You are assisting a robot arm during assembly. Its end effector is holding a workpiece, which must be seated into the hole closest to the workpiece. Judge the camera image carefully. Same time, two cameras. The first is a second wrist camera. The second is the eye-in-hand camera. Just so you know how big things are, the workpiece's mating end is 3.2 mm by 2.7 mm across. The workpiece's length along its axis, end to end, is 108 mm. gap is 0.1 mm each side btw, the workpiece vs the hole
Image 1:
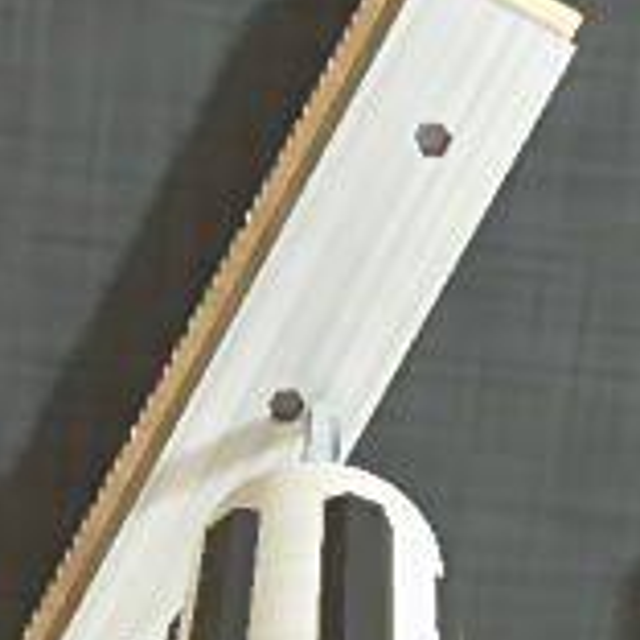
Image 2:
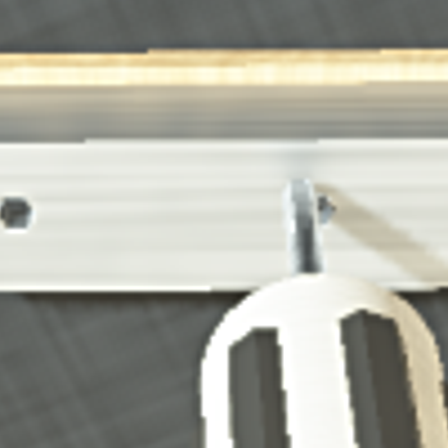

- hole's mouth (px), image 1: [286, 407]
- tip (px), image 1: [322, 416]
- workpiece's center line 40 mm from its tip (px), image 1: [313, 620]
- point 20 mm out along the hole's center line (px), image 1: [289, 483]
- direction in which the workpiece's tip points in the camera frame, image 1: [0.04, -0.30, 0.95]
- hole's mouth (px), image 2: [315, 212]
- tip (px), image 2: [299, 193]
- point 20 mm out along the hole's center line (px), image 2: [311, 317]
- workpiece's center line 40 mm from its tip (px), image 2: [327, 425]
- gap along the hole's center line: 2.1 mm
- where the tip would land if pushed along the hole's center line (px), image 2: [299, 182]
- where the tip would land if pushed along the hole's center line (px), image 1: [322, 409]
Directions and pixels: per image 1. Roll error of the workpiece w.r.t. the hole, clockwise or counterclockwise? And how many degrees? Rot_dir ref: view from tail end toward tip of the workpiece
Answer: Hard to tell from this view: probably between 11° clockwise and 18° counterclockwise. A closer look or another angle would help.
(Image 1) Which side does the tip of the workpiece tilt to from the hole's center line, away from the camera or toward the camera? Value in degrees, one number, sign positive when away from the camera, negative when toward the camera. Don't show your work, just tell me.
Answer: -3
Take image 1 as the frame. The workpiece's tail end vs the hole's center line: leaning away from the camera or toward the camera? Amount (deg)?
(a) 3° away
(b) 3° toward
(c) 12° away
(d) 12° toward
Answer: a
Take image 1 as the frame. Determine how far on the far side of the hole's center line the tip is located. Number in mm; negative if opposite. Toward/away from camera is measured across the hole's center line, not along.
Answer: 0.4
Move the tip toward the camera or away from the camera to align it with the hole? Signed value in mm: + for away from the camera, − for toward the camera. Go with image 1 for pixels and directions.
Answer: -0.4
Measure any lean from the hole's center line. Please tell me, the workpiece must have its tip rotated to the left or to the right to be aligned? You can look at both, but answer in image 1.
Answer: To the left.
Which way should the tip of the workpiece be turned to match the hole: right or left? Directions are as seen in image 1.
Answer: Left
